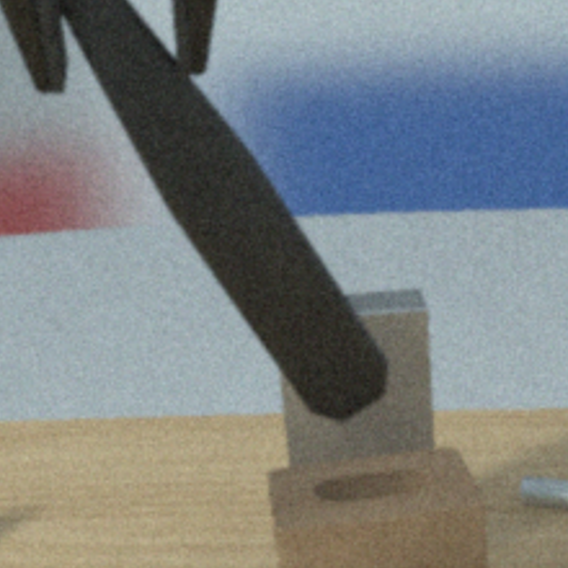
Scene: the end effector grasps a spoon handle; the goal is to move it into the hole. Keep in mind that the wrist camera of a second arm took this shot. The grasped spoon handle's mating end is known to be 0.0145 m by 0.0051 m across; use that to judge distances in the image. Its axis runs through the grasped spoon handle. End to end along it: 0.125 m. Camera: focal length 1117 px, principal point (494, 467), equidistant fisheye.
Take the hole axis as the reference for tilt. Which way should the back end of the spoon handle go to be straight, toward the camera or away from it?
Away from the camera, by 5°.

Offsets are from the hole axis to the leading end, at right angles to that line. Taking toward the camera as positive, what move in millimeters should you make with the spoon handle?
5 mm

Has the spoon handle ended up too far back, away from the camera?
Yes

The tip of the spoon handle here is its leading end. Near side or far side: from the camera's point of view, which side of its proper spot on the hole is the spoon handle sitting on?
Far side

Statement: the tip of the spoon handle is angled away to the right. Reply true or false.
true

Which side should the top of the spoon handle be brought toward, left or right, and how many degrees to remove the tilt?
Right, 28°
